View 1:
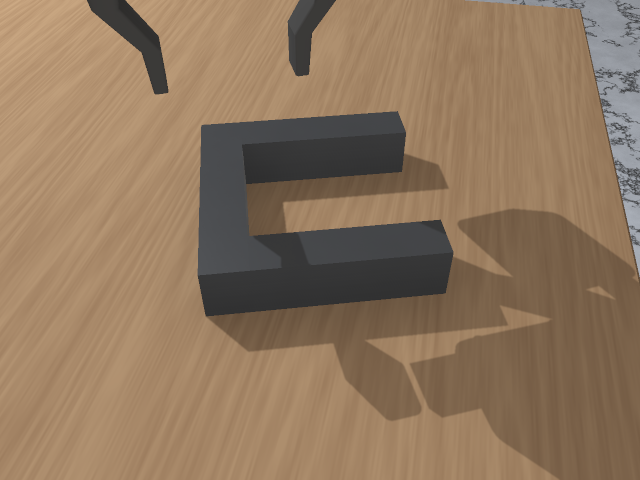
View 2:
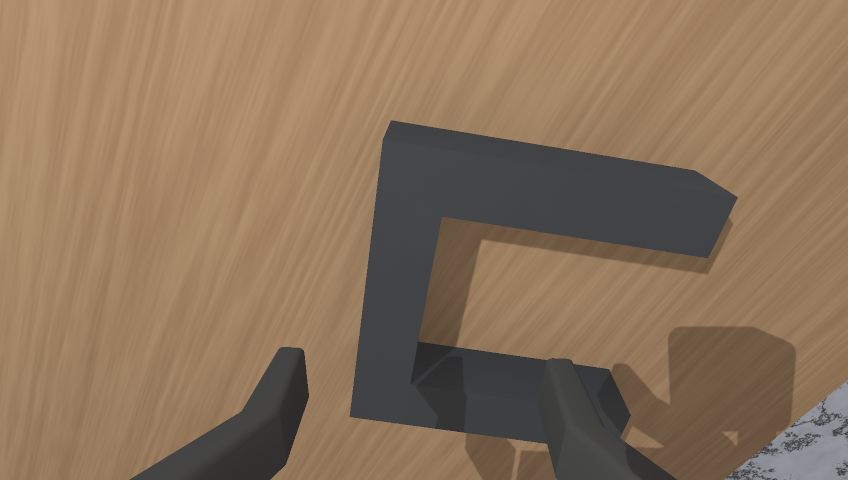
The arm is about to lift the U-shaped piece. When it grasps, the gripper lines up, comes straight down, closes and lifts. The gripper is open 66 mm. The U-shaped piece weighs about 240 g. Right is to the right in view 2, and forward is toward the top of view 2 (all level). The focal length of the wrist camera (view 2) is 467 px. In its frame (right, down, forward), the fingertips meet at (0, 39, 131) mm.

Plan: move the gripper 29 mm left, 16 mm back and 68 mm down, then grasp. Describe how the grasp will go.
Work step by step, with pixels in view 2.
Open fingertips: (282, 291) and (436, 297)
Their height above the table: 24 mm
Way in: clear.
The fingers overlap it by 7 mm from their tips.
Width at the pads: 25 mm
Once gripped, the pads press on it head-on.
Weight: about 240 g
Center of mass: (483, 297), 40 mm horizontally from the middle of where it's gripped
The pads can hold that.
Answer: It's held firmly, and lifts cleanly.
